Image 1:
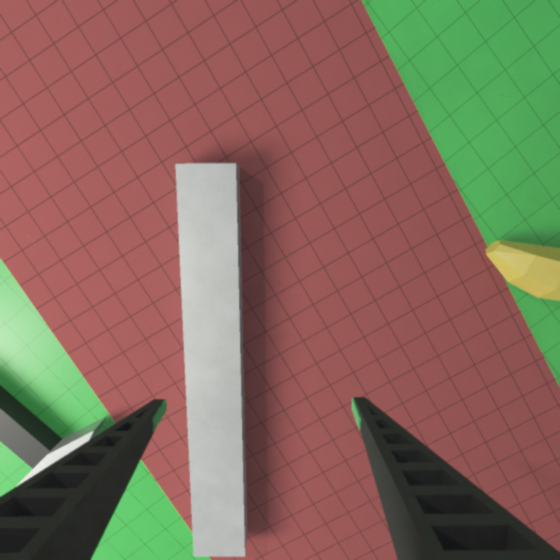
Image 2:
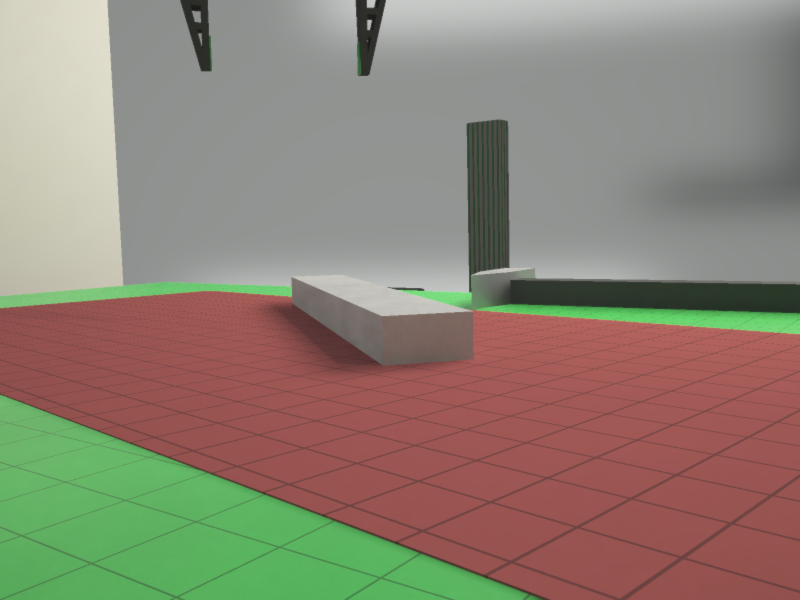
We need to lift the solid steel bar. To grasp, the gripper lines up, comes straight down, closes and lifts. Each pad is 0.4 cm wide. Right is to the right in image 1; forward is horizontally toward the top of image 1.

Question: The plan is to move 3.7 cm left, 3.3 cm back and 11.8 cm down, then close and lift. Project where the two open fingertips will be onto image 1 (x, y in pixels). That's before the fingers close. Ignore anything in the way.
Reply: (163, 369) and (267, 368)

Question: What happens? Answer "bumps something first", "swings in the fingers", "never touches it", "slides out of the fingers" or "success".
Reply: success

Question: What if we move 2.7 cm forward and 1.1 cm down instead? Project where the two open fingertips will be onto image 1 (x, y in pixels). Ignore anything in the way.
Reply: (171, 326) and (349, 324)

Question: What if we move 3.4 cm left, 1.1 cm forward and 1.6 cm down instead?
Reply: (95, 362) and (264, 360)

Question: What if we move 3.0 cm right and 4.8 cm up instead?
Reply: (227, 488) and (493, 486)

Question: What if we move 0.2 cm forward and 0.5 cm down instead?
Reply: (170, 394) and (349, 392)
